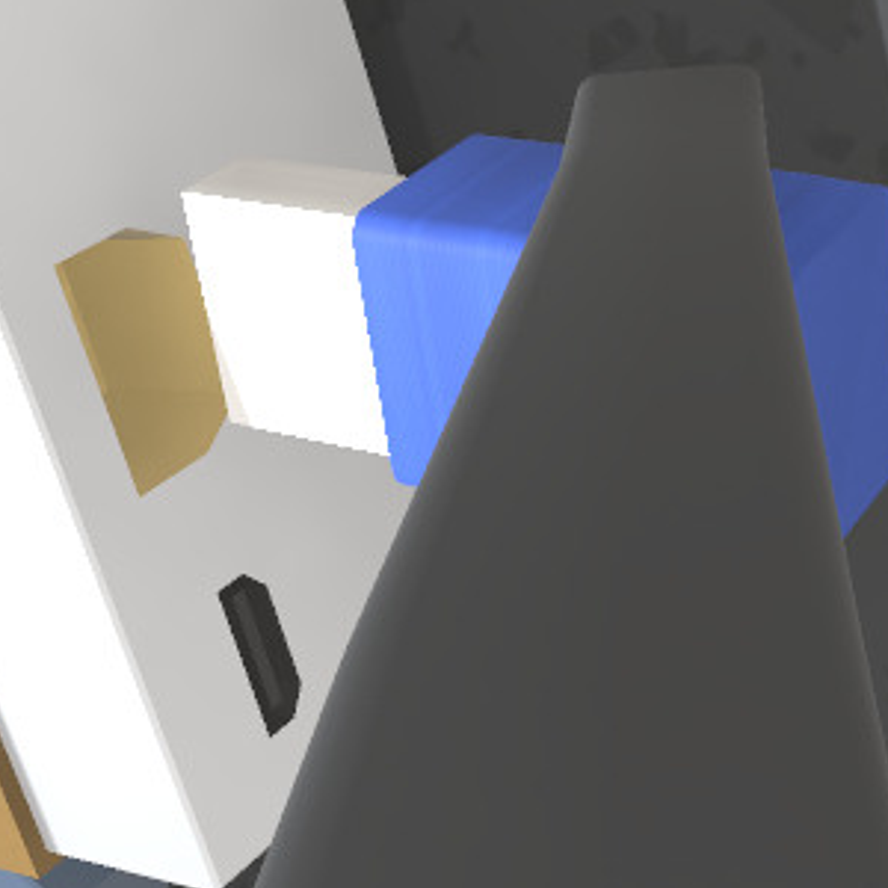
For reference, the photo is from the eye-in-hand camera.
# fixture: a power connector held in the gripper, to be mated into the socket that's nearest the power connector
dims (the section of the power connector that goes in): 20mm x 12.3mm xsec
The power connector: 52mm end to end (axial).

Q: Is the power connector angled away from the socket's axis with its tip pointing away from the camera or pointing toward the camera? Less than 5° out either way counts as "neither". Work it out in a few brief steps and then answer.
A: If it were straight, the power connector would be seen about 42° from end-on
It's seen about 51° from end-on
Its tail end leans 51 - 42 = 9° away from the camera, so its tip points toward the camera
Answer: Toward
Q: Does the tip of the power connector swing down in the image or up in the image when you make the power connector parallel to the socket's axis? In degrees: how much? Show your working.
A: Tip at x=253, y=276
50 mm back along its center line: x=824, y=371
If it were straight, that would be at x=774, y=271
The difference has a component of 100.3 px down in the image
At about 14.9 px/mm, that's 100.3 / 14.9 = 6.7 mm
Its tail end leans asin(6.7 / 50) = 8° that way, so its tip points up in the image
Answer: Down, 8°
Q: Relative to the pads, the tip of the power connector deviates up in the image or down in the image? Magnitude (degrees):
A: 0°
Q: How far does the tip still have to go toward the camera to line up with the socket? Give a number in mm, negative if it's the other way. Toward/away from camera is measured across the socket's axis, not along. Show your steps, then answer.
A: Tip at x=253, y=276, socket at x=156, y=349
Gap along the axis ≈ 9.4 mm
Pushed straight in, it lands at x=176, y=276
Its miss has a component of 18.8 px away from the camera
Scale that way ≈ 9.69 px/mm
Offset = 18.8 / 9.69 = 1.9 mm
Answer: 1.9
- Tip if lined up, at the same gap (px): x=234, y=351
